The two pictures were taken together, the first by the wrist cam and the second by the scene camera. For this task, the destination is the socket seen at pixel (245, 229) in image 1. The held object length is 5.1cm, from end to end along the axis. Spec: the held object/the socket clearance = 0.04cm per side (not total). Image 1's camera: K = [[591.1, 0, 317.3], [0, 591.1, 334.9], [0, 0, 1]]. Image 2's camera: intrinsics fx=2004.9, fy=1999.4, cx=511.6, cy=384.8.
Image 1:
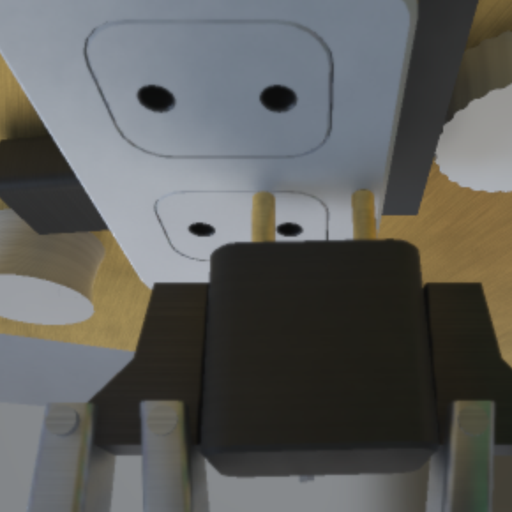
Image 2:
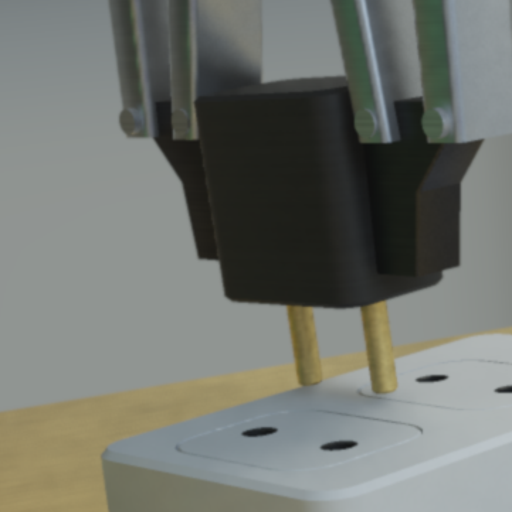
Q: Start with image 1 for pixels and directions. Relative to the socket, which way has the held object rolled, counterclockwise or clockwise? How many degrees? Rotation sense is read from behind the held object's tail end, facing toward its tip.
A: 0.0 degrees
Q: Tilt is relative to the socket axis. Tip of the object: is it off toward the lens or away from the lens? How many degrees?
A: Away from the lens, 1.5°
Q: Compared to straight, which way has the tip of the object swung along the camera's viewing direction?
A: Away from the camera
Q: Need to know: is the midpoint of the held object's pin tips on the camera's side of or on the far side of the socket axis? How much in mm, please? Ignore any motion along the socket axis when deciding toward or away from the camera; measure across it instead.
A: 16.0 mm to the camera's side
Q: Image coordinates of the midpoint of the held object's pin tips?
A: (313, 195)
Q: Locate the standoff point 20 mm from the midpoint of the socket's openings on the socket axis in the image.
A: (241, 314)
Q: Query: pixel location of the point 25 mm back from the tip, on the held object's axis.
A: (316, 313)
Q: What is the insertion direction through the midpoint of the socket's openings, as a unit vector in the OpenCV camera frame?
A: [0.00, -0.93, 0.36]
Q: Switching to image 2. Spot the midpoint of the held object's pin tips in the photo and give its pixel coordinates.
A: (347, 387)
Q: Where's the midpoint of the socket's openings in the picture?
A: (471, 383)
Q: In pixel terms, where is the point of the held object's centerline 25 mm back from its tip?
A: (326, 242)
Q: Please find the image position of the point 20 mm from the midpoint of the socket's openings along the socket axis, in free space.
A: (460, 268)
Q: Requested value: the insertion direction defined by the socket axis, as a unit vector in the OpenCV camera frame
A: [0.09, 0.97, 0.23]
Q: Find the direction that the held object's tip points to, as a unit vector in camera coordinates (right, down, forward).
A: [0.12, 0.97, 0.23]
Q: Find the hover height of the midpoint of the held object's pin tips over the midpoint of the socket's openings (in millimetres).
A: 1.3
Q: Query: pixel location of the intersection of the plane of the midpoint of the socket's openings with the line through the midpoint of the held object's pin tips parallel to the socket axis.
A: (348, 395)
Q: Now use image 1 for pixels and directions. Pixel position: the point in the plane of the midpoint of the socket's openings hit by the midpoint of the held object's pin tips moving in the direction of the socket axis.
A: (313, 189)
